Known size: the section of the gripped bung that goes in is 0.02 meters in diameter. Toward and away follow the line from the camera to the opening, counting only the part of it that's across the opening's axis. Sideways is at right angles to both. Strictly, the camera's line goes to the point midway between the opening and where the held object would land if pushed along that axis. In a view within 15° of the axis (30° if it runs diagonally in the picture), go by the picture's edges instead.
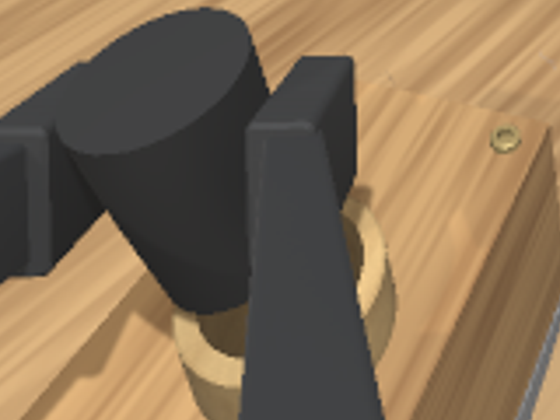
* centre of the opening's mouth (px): [281, 275]
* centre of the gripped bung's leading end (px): [236, 242]
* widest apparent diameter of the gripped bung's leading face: 165 px
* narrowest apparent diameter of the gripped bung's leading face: 103 px
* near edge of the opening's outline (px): [302, 344]
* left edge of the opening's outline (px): [196, 320]
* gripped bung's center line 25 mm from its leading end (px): [168, 100]
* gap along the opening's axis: 3.6 mm
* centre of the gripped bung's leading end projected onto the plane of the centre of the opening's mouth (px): [242, 262]

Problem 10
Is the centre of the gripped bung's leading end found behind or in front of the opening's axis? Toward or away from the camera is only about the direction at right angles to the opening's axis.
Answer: behind

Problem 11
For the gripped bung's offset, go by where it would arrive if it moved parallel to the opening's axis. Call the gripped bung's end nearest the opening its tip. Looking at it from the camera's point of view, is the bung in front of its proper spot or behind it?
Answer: behind

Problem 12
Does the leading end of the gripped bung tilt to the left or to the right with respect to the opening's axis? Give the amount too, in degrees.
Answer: right, 6°

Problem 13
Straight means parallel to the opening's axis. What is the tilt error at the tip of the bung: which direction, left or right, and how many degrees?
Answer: Right, 6°

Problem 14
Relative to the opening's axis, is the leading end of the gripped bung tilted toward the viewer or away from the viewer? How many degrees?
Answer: away, 1°
